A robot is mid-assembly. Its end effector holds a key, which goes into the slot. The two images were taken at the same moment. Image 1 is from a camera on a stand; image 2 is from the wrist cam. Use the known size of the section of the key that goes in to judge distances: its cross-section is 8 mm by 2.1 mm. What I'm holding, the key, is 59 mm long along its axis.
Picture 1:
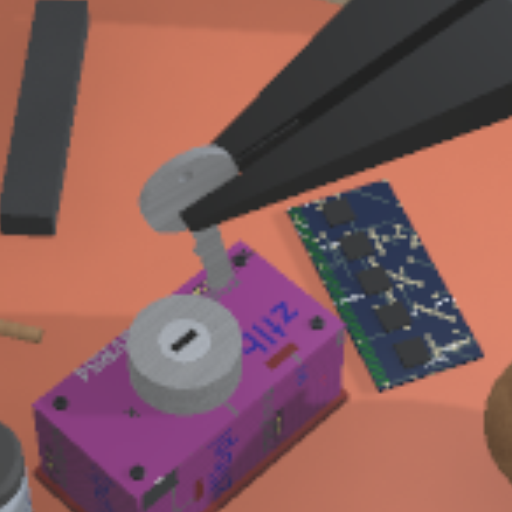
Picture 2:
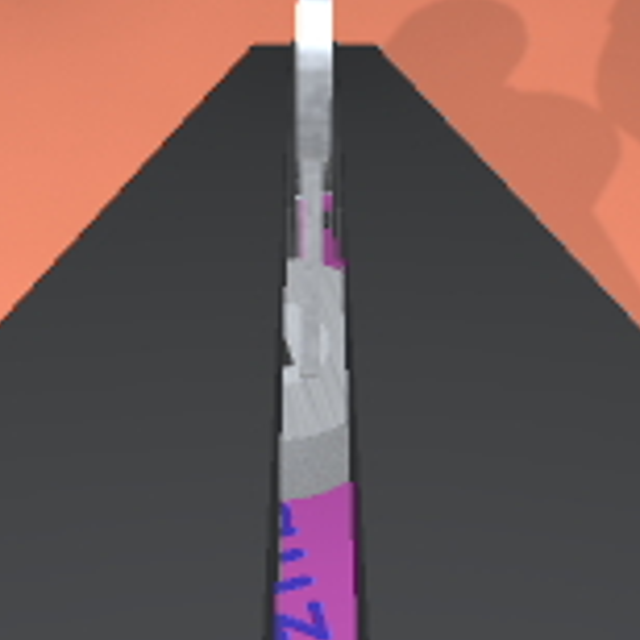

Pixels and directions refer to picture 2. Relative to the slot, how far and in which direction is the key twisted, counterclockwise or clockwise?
It's twisted 16° clockwise.

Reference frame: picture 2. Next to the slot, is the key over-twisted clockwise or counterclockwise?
clockwise

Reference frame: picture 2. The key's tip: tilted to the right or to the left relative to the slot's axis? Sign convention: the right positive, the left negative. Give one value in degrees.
-1

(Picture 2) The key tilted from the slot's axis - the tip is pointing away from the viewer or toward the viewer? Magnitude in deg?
Toward, 10°

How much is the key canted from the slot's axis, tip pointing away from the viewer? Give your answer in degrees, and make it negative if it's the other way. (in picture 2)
-10

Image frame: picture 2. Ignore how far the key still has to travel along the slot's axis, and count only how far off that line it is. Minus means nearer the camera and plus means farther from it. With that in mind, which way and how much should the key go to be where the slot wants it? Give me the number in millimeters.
+14 mm

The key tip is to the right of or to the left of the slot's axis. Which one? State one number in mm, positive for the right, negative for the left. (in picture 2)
+4

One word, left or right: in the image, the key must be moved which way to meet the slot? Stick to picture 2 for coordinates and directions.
left
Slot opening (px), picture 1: (184, 340)
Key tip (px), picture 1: (220, 285)
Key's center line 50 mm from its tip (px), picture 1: (185, 179)
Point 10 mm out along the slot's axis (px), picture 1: (183, 319)
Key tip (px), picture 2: (309, 371)
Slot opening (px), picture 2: (276, 343)
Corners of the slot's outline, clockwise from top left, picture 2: (258, 321), (277, 316), (294, 365), (274, 370)
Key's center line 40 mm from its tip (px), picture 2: (313, 75)
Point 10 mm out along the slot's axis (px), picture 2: (274, 292)
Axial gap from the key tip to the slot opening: 11 mm
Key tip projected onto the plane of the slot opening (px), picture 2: (309, 428)
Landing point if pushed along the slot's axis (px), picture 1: (220, 309)

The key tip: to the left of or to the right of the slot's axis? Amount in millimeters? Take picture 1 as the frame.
Right, 10 mm

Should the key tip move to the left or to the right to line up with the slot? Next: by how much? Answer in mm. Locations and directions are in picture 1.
Left, 10 mm
